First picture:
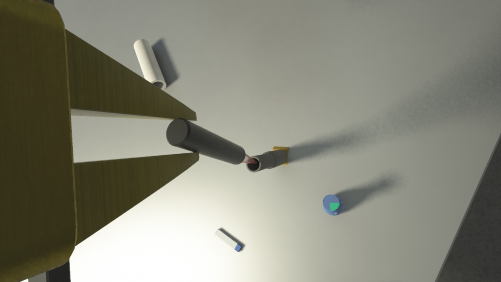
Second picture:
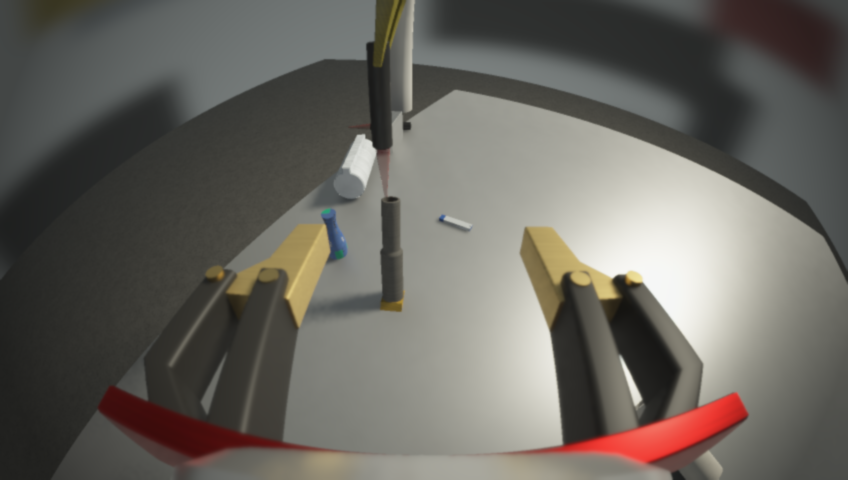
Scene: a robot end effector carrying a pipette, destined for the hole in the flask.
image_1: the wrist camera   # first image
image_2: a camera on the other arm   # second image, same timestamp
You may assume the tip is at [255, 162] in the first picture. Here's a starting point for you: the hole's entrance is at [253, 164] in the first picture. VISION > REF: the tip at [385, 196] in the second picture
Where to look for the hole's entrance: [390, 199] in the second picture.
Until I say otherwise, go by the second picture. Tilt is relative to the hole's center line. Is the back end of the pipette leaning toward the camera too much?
Yes
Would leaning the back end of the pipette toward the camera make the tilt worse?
Yes
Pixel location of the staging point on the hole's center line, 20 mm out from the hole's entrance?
[390, 173]
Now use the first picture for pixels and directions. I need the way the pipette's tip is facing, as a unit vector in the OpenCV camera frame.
[0.36, 0.21, 0.91]
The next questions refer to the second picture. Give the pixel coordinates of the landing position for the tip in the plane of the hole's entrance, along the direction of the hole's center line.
[385, 199]
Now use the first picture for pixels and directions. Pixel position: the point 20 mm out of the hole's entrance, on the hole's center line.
[244, 166]
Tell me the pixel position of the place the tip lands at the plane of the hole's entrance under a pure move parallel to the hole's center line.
[256, 162]
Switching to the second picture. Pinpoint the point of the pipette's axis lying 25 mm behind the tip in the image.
[383, 166]
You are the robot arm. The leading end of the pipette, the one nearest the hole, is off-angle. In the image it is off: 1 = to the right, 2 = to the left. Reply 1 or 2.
1
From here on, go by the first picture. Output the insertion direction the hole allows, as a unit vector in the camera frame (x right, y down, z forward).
[0.37, -0.01, 0.93]
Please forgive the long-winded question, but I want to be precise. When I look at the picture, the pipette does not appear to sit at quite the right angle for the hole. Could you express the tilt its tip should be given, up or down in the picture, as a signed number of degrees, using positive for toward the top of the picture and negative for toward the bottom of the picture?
+12.2°
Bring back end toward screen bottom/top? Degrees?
Toward screen bottom, 12.2°
